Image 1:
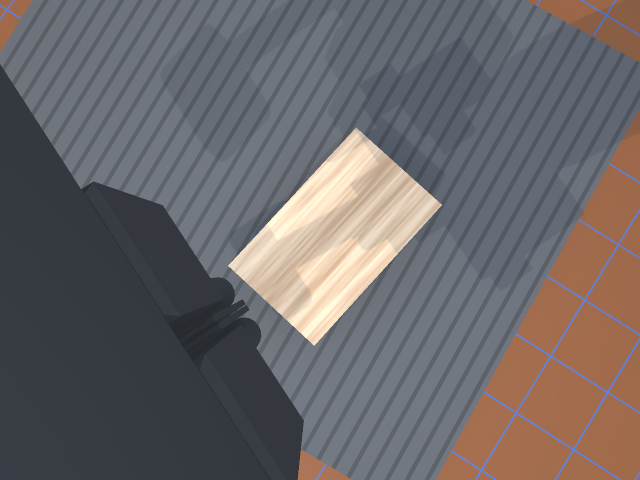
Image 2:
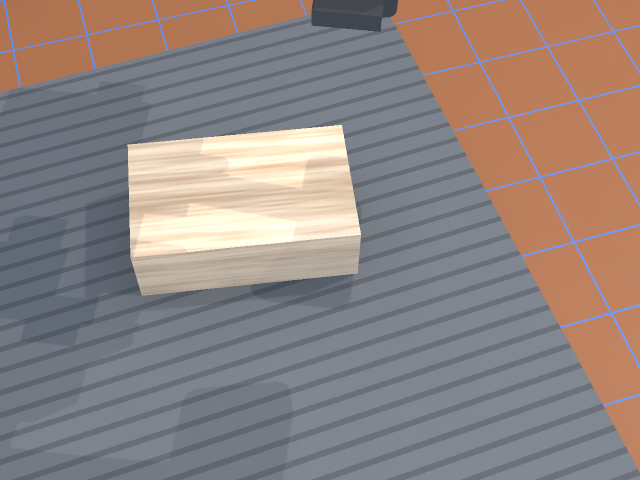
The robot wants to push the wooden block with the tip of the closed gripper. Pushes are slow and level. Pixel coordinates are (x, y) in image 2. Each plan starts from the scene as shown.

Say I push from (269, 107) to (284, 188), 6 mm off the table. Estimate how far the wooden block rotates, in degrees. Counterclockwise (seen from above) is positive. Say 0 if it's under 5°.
-19

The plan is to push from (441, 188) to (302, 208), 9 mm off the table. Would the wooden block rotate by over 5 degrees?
No

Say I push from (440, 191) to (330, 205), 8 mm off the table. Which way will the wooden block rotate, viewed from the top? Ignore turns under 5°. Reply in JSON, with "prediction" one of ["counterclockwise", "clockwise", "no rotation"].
{"prediction": "no rotation"}

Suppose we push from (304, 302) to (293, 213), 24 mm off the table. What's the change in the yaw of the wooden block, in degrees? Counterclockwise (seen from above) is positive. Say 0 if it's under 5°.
20

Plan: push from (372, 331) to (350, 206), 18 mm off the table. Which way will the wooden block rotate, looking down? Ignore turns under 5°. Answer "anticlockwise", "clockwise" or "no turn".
anticlockwise

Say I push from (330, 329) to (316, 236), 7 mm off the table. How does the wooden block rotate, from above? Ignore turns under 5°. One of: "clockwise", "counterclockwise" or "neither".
counterclockwise

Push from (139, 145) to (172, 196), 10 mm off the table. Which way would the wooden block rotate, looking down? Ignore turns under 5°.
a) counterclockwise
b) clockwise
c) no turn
a

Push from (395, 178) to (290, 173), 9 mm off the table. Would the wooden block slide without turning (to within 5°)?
No
